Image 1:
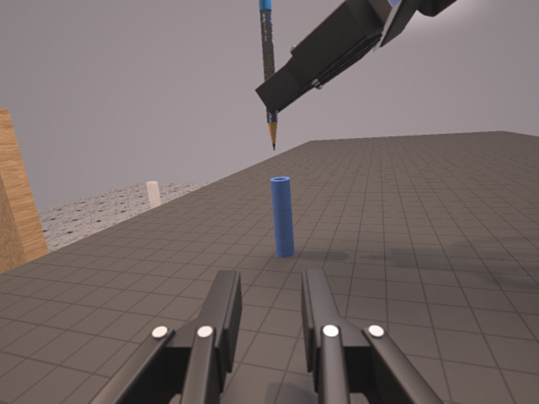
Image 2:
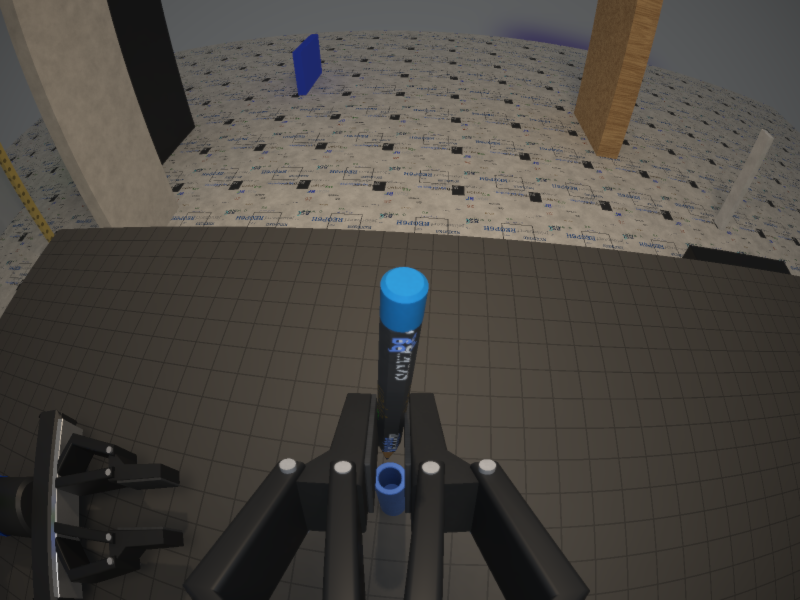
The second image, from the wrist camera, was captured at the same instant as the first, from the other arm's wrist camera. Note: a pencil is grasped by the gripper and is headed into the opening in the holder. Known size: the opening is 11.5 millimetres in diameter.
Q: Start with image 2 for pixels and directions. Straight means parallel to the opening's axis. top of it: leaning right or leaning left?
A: right
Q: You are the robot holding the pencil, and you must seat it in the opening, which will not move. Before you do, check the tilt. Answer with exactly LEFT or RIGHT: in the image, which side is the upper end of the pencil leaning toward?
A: RIGHT
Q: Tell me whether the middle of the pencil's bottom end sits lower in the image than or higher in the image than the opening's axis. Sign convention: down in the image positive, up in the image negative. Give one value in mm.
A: -3.0
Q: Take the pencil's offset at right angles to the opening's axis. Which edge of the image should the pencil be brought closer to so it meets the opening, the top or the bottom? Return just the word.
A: bottom
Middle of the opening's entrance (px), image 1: (279,178)
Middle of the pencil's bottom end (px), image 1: (274,150)
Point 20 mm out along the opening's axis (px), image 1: (278,155)
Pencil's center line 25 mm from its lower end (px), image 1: (272,120)
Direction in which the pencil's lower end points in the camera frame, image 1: [0.06, 0.98, 0.19]
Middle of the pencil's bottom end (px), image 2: (387,458)
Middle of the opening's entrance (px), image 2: (390,478)
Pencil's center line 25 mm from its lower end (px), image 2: (388,440)
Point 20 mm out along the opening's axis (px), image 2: (388,467)
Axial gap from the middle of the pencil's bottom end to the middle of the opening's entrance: 24.6 mm
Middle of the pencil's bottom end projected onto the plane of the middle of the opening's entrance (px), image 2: (388,472)
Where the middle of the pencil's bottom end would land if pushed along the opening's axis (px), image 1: (276,178)
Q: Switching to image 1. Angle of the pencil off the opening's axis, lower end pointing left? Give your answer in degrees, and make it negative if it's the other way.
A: +1
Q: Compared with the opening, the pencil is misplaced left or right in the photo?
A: Left
